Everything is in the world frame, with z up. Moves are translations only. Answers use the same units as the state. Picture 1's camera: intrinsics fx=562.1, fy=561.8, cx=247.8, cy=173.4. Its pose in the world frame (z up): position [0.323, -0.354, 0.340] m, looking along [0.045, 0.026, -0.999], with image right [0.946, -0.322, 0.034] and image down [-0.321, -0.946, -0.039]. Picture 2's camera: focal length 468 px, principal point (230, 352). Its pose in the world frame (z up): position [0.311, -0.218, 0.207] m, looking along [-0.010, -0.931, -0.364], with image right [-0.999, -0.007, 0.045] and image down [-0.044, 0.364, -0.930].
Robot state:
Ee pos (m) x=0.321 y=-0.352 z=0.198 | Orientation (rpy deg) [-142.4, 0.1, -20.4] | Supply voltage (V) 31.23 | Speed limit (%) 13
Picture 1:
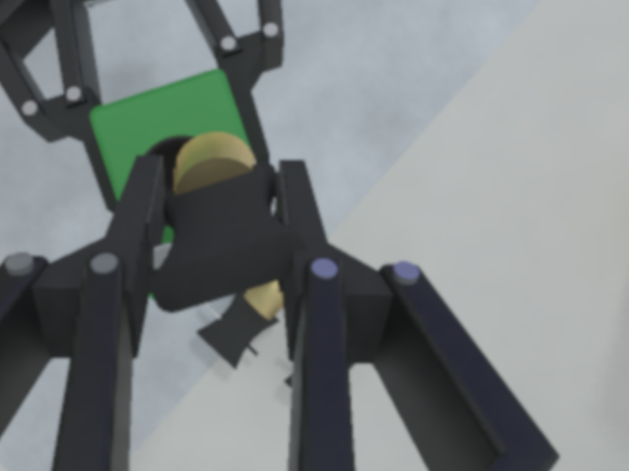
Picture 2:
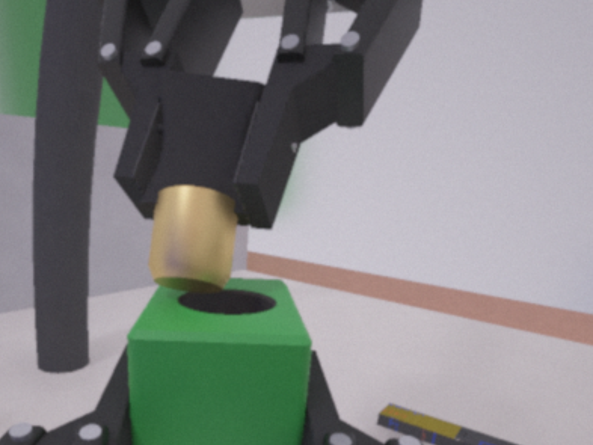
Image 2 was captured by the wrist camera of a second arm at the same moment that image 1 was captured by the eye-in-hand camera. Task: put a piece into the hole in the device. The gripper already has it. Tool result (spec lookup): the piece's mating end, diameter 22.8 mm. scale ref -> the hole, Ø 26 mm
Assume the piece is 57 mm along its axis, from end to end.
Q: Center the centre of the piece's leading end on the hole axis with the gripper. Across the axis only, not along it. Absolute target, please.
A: x=0.310 y=-0.353 z=0.198
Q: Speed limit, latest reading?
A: 13%
